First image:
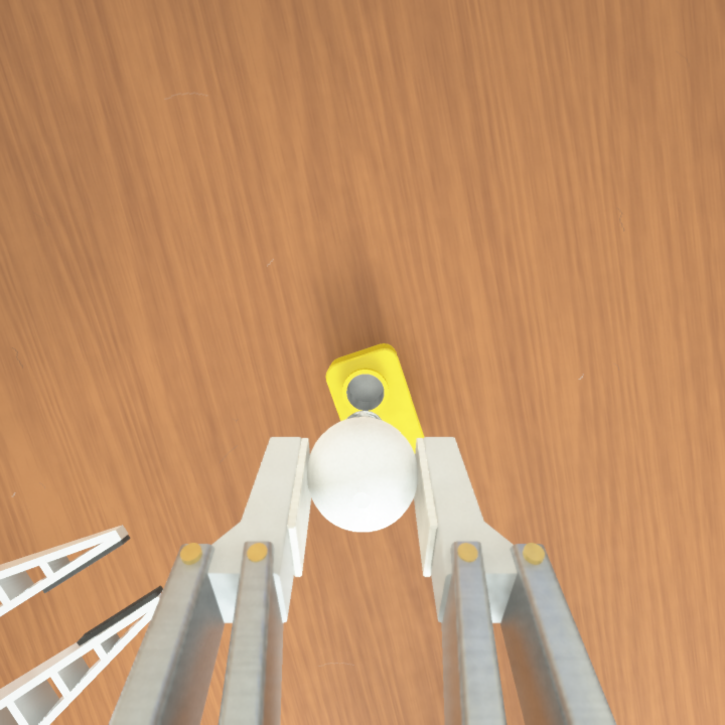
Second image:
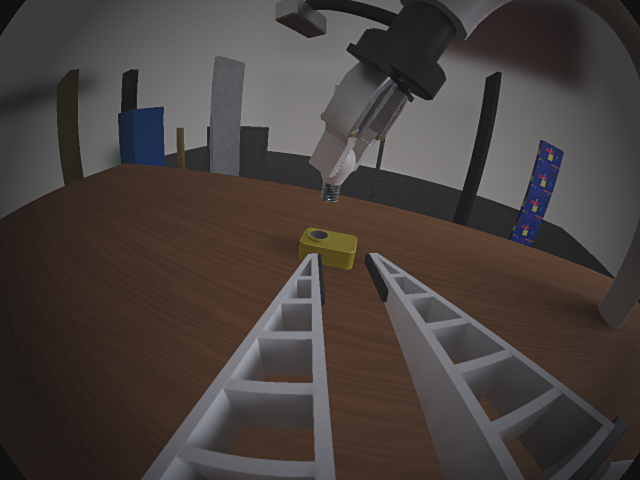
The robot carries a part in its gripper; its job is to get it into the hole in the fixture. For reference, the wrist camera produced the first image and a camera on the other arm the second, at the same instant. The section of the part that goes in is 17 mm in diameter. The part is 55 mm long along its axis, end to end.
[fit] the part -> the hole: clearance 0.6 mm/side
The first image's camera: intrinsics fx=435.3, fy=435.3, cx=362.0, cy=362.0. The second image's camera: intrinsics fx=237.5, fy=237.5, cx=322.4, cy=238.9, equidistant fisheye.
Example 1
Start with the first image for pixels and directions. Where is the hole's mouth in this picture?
[365, 392]

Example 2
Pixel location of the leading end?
[363, 430]

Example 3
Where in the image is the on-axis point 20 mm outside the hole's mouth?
[364, 403]

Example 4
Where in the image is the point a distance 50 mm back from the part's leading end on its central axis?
[361, 492]

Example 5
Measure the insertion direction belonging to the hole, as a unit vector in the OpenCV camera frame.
[0.03, -0.16, 0.99]

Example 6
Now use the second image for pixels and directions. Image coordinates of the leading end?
[329, 199]

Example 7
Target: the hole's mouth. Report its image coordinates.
[319, 234]

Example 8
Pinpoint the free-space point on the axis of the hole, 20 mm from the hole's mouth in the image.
[321, 216]

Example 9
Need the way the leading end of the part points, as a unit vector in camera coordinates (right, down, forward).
[-0.16, 0.86, 0.49]

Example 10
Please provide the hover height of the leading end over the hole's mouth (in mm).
39.5 mm

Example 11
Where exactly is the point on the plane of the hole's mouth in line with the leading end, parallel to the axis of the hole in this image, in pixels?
[324, 236]

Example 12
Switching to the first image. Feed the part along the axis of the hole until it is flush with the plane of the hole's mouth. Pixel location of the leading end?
[366, 404]

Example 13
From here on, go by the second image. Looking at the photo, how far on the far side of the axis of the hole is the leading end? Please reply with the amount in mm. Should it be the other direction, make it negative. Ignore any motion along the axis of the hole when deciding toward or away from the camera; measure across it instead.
-2.4

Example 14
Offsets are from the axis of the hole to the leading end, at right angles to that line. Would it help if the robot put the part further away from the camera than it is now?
Yes
